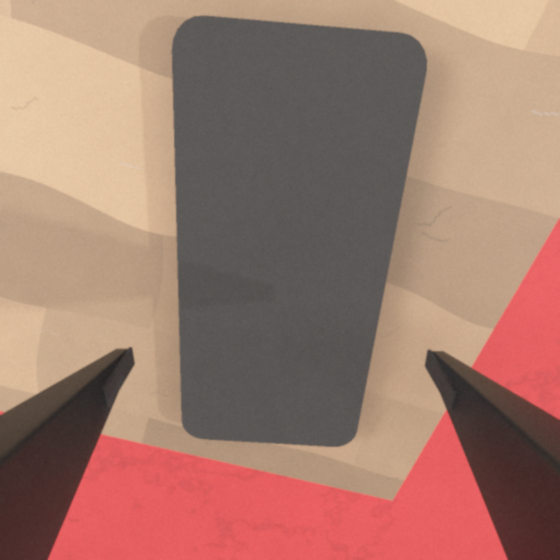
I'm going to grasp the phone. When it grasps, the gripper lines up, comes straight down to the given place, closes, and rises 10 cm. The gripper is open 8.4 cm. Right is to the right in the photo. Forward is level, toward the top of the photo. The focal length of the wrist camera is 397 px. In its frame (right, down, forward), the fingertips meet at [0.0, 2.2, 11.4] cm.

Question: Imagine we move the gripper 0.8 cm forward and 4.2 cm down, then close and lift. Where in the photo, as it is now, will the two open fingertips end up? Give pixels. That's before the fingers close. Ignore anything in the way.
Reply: [169, 275] and [392, 277]

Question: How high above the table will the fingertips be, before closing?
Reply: 0.4 cm

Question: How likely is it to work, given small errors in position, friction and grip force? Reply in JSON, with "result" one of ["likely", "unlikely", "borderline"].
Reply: {"result": "likely"}

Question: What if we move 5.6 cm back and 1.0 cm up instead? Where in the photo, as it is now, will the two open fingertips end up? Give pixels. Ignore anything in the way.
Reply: [148, 522] and [411, 524]

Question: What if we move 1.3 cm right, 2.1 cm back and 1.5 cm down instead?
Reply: [194, 383] and [439, 385]

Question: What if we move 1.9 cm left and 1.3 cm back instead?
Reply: [77, 392] and [356, 394]

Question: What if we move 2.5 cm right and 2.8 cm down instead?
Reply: [232, 310] and [470, 312]

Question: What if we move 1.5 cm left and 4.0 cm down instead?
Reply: [130, 296] and [351, 298]

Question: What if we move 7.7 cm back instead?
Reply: [164, 534] and [395, 536]

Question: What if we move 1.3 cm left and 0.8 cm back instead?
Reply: [94, 378] and [377, 380]

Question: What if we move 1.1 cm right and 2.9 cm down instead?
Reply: [191, 309] and [427, 311]
